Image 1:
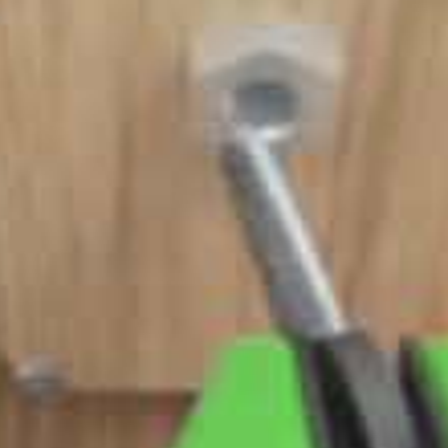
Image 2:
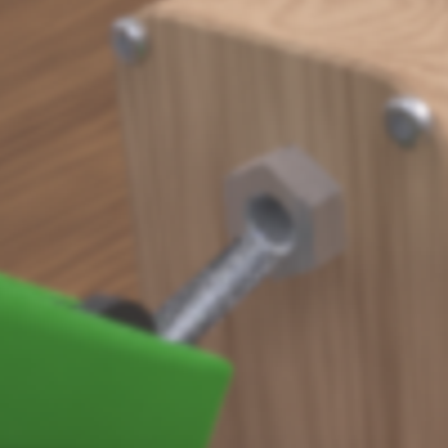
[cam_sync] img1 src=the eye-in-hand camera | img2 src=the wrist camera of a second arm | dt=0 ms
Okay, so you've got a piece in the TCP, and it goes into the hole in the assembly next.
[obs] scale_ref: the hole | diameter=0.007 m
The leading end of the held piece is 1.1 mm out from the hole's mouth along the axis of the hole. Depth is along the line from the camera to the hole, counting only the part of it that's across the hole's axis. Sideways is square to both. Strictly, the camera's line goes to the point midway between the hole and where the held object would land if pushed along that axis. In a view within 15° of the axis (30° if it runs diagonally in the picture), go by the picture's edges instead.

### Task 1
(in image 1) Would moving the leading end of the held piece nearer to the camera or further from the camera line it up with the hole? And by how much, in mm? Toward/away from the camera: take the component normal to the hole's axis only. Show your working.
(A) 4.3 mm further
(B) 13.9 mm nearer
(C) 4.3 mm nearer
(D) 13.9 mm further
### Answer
Image 1: leading end at [245, 150], hole at [265, 110]
Image 2: leading end at [254, 254], hole at [268, 222]
Let g be the gap along the axis, d the offset away from image 1's camera, and s the offset to the right in image 1
s ≈ -2.0 mm
In image 1 it looks 3.8 mm out along the axis: 0.73 g + 0.68 d + 0.01 s = 3.8
In image 2 it looks 2.4 mm across the axis (down is positive): 0.82 d + 0.57 s = 2.4
Solving: g = 1.2 mm, d = 4.3 mm
Answer: C
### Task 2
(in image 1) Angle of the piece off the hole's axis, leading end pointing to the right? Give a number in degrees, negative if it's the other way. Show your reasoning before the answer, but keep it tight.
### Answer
Leading end at [245, 150]
30 mm back along its center line: [336, 398]
If it were straight, that would be at [251, 415]
The difference has a component of 85.8 px to the right
At about 11.73 px/mm, that's 85.8 / 11.73 = 7.3 mm
Its back end leans asin(7.3 / 30) = 14° that way, so its leading end points to the left
Answer: -14
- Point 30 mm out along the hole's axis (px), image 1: [274, 375]
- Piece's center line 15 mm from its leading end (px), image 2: [195, 309]
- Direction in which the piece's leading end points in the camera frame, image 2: [0.50, -0.33, 0.80]
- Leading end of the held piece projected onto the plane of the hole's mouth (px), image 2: [260, 250]
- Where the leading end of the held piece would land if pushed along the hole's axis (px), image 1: [245, 141]
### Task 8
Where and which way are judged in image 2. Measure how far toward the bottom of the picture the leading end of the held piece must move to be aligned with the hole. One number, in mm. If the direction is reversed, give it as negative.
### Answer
-2.4
